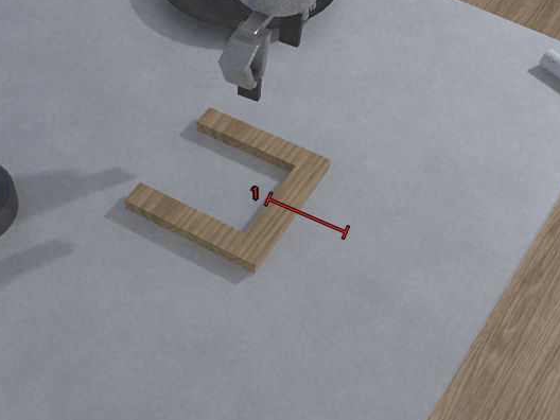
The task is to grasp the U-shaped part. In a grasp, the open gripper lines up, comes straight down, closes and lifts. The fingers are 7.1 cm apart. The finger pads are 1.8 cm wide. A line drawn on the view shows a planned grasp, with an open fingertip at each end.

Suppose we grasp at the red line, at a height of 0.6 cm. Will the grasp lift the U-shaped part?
Yes
